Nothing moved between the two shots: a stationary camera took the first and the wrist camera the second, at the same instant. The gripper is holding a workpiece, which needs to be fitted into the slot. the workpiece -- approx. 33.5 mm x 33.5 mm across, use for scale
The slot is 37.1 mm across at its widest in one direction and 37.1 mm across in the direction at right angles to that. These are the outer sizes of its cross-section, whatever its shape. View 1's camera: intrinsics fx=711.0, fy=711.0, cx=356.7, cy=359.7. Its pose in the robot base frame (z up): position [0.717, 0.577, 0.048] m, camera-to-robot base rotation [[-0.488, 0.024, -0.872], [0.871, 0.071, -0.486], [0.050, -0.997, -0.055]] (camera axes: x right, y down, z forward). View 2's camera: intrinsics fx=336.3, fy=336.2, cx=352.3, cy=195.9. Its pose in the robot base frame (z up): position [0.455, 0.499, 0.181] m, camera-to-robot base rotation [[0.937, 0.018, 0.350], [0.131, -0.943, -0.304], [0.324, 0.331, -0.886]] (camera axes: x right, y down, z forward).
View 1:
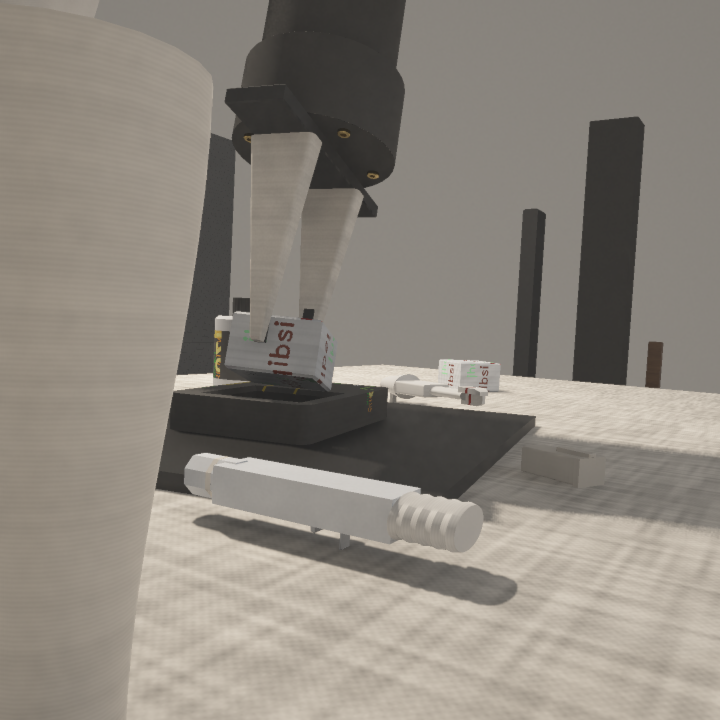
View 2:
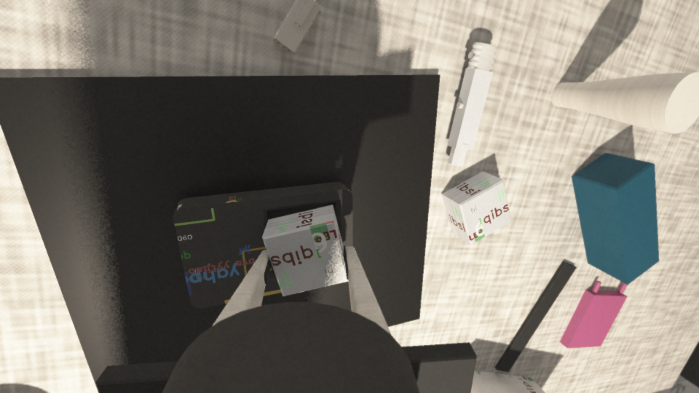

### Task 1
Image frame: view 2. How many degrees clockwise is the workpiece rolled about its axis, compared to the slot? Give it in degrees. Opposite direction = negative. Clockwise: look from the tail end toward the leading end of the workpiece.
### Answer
-12

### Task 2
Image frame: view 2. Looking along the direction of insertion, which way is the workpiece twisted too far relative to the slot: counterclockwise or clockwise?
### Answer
counterclockwise

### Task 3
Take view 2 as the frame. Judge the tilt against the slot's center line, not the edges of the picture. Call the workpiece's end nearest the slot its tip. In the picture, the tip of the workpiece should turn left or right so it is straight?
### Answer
left

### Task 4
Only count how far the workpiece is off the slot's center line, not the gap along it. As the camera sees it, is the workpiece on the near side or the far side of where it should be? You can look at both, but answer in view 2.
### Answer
the near side

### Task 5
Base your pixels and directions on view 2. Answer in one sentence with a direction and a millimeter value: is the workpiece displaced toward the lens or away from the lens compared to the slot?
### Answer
It is displaced 1.6 mm toward the lens.

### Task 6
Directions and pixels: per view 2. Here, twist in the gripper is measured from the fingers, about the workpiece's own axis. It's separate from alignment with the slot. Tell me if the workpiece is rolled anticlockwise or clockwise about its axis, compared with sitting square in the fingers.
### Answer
Anticlockwise

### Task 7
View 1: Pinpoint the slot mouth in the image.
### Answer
[276, 393]

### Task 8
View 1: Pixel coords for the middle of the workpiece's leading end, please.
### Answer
[279, 380]

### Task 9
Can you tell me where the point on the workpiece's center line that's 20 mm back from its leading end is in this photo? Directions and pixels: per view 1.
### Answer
[288, 329]

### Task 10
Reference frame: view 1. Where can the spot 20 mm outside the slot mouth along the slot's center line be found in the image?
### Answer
[278, 340]

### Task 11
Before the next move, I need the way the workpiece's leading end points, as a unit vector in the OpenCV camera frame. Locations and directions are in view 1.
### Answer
[-0.14, 0.97, -0.18]

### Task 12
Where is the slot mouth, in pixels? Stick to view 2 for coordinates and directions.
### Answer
[304, 239]

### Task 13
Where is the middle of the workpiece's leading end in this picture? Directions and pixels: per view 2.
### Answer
[309, 239]

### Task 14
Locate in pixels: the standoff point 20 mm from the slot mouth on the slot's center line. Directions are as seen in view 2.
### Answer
[313, 257]

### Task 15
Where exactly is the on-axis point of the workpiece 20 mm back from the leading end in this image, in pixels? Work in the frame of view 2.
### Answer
[307, 259]

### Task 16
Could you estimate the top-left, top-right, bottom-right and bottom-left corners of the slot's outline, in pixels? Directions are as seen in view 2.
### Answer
[266, 212], [337, 203], [338, 262], [273, 274]

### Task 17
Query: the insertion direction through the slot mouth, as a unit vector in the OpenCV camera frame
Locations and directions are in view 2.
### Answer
[-0.32, -0.33, 0.89]

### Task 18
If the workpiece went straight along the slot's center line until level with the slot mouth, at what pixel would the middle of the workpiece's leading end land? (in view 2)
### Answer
[307, 235]

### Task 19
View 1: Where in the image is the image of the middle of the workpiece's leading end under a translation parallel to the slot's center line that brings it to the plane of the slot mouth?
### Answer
[279, 393]

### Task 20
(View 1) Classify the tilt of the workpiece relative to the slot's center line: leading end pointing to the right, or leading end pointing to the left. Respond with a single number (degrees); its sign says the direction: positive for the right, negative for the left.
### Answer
-6

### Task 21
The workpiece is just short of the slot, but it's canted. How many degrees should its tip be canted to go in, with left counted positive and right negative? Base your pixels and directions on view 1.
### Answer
-6°
